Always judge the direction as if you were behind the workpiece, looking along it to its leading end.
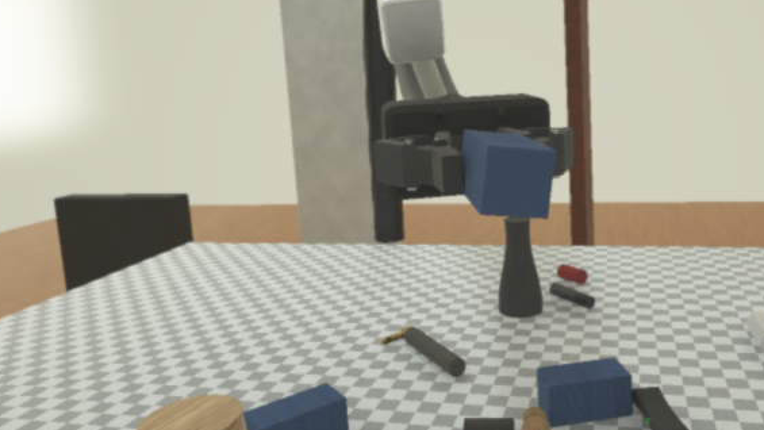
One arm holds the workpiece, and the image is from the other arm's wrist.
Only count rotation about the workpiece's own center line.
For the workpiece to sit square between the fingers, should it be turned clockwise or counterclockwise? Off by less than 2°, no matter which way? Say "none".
Clockwise
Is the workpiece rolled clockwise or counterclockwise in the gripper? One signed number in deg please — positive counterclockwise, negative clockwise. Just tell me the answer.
9
